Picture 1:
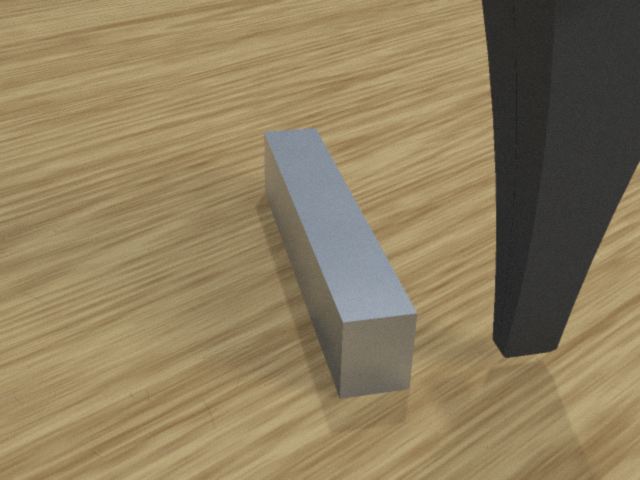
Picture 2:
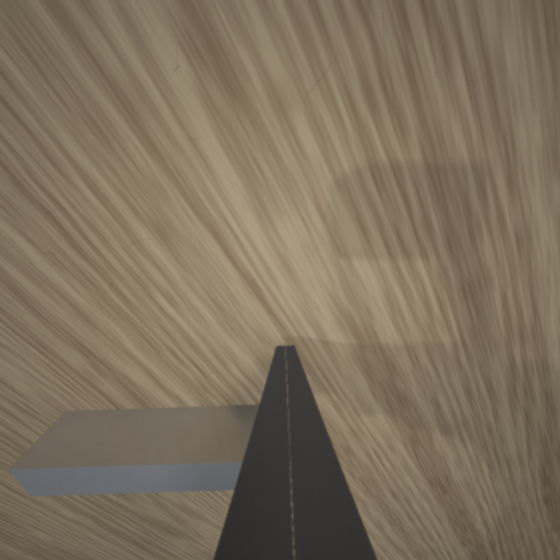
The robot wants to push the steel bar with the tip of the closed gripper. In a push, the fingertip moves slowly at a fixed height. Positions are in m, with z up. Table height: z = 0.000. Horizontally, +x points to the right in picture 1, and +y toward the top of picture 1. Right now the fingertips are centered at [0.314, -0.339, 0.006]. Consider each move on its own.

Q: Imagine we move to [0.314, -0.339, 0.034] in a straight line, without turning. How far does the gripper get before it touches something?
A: All the way

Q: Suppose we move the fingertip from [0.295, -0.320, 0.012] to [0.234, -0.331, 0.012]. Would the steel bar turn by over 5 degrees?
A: Yes.

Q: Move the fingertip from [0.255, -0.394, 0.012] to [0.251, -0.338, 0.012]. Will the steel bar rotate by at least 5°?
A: No

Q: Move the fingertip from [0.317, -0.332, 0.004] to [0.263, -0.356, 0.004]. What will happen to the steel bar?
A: It slides, and turns clockwise by about 15° (seen from above).

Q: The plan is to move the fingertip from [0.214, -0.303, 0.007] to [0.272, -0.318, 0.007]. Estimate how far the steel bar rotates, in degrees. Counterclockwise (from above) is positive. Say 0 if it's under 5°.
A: 24

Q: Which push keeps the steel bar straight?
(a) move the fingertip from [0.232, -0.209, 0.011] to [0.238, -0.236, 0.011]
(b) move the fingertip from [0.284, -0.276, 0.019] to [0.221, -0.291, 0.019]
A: (a)

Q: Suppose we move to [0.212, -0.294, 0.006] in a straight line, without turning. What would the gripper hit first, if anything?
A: The steel bar

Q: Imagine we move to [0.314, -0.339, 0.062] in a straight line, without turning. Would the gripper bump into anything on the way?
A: No.

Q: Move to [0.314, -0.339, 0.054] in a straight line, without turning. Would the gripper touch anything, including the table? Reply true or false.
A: false
